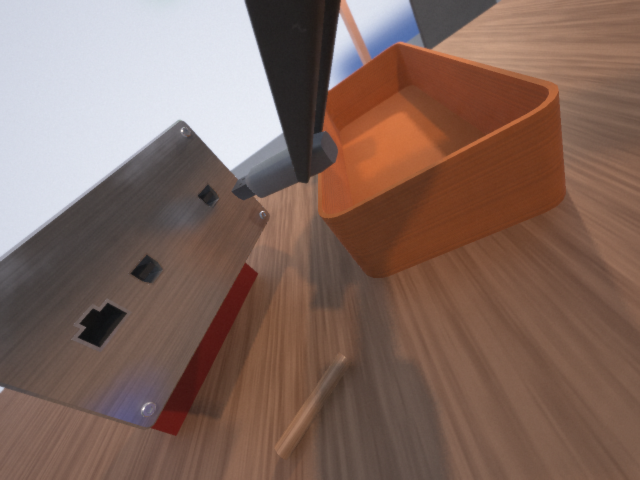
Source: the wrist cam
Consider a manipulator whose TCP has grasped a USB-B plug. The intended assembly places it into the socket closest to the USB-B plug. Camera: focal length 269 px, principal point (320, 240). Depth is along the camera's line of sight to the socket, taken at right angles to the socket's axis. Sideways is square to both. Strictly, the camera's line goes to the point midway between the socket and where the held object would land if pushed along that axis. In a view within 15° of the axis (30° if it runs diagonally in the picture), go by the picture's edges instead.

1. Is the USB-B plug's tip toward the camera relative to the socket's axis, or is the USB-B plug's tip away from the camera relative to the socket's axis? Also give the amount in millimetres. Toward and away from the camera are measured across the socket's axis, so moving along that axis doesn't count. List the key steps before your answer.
Leading end at (240, 191), socket at (209, 196)
Gap along the axis ≈ 11.9 mm
Pushed straight in, it lands at (224, 198)
Its miss has a component of 12.2 px away from the camera
Scale that way ≈ 1.68 px/mm
Offset = 12.2 / 1.68 = 7.3 mm
Final answer: Away, 7.3 mm
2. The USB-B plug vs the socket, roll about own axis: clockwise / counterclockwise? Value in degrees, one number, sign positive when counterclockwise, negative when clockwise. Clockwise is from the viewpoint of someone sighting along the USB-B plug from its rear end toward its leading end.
+6
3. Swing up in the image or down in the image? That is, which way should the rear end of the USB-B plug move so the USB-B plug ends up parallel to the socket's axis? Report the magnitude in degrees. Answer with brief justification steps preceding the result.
Leading end at (240, 191)
50 mm back along its center line: (327, 148)
If it were straight, that would be at (326, 150)
The difference has a component of 1.2 px up in the image
At about 2.87 px/mm, that's 1.2 / 2.87 = 0.4 mm
Its rear end leans asin(0.4 / 50) = 0° that way
Final answer: 0°
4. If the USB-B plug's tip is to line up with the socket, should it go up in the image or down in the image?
Up
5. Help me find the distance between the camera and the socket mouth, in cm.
13.8 cm
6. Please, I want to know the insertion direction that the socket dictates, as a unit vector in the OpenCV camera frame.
[-0.80, 0.19, 0.57]
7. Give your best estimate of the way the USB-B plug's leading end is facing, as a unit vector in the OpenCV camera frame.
[-0.80, 0.21, 0.56]
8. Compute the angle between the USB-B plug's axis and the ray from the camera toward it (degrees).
45°
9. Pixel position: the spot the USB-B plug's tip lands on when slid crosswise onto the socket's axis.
(224, 188)
